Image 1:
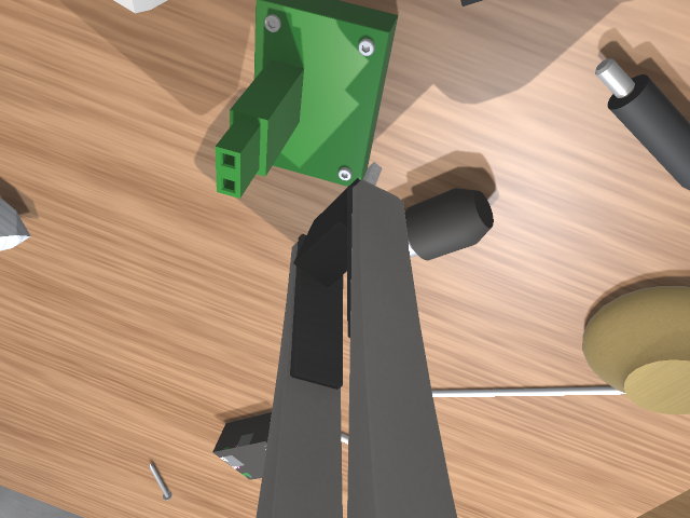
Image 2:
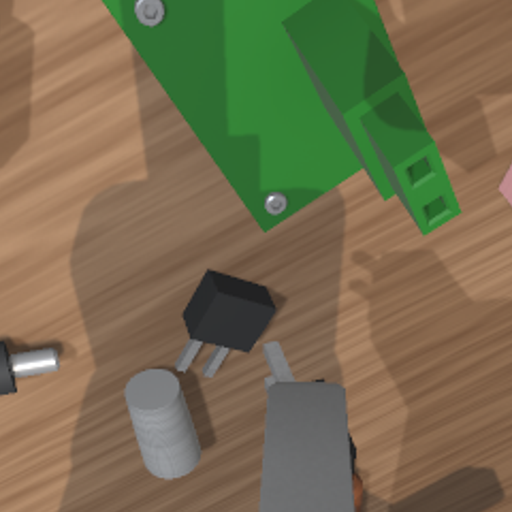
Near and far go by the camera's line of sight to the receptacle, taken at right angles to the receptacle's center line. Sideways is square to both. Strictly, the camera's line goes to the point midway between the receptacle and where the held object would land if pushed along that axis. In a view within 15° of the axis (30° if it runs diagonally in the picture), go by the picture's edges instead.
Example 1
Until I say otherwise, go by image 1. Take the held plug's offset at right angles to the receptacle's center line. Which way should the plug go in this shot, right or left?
It should go left.
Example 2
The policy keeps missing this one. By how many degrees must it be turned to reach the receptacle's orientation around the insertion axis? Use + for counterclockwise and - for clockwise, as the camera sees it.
28°
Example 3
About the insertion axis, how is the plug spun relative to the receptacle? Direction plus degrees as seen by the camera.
CW 28°
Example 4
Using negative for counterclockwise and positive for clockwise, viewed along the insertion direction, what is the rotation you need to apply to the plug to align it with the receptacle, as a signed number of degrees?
-28°
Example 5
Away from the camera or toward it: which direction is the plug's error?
Toward the camera.
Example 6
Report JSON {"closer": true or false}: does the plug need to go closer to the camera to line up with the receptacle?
{"closer": false}
